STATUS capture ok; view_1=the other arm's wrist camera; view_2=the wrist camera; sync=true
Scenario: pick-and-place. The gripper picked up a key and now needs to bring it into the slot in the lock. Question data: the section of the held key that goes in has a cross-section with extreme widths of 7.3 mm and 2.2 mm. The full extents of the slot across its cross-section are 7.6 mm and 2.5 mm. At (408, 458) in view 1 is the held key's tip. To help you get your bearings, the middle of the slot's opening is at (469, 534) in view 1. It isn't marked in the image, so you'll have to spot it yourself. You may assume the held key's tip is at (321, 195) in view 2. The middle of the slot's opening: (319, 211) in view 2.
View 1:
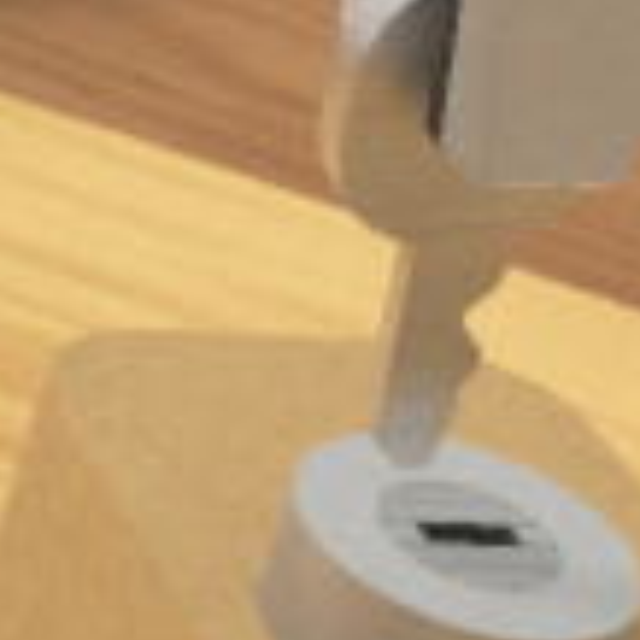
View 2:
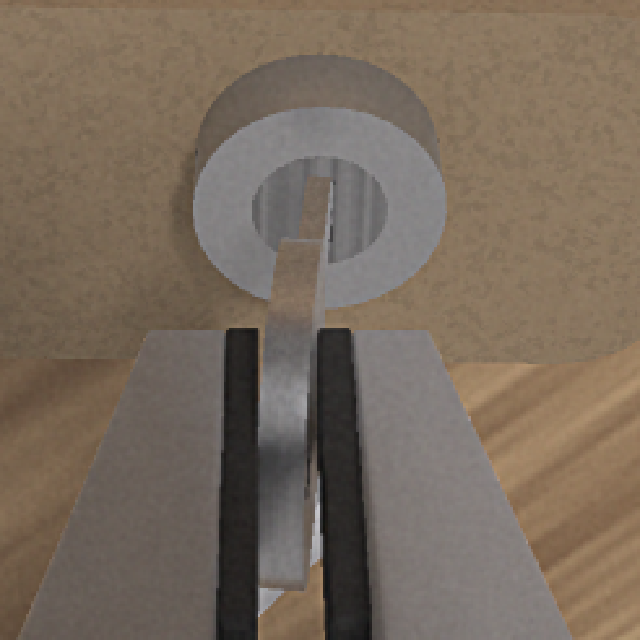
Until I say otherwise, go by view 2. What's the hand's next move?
Swing the key's back end 5° right and 11° away from the camera, pivoting on its tip. Move the key 6.9 mm away from the camera. Then slide it straight in.
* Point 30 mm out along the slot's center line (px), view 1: (606, 140)
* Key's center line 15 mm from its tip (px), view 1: (449, 275)
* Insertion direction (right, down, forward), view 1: [-0.29, 0.92, 0.25]
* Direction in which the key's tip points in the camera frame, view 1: [-0.17, 0.89, 0.42]
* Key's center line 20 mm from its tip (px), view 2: (304, 326)
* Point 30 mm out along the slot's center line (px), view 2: (331, 472)
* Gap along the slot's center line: 5.8 mm
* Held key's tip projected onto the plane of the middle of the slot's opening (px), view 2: (319, 154)
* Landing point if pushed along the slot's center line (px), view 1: (382, 534)
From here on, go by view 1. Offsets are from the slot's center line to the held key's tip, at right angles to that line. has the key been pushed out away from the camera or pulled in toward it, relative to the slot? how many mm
pulled in toward the camera, 4.2 mm
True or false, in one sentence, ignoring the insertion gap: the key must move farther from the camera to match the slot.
True, it must move farther from the camera.
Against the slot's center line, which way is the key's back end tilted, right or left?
Left
